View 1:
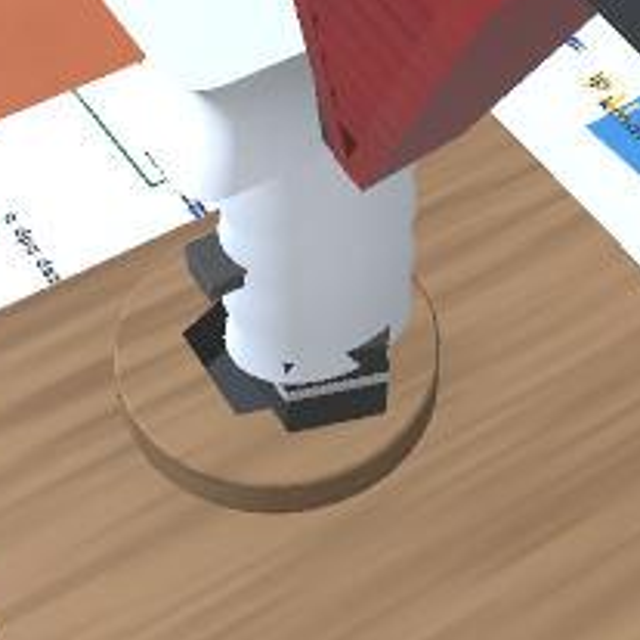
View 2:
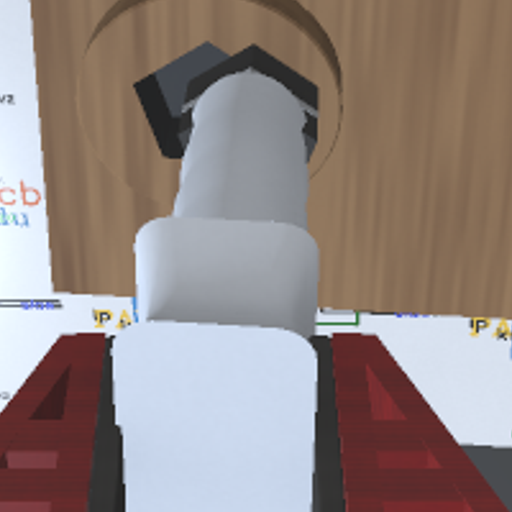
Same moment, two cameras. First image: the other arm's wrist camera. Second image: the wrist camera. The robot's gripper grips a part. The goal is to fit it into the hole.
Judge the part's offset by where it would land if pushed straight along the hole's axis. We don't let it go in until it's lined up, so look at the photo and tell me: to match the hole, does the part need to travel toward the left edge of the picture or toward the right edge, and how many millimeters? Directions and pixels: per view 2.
Toward the left edge, 6.4 mm
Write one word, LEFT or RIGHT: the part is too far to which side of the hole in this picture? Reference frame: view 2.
RIGHT
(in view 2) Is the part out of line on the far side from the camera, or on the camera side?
On the camera side, 2.9 mm.
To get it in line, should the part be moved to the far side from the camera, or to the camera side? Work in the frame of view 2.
To the far side from the camera, 2.9 mm.
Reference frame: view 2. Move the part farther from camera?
Yes
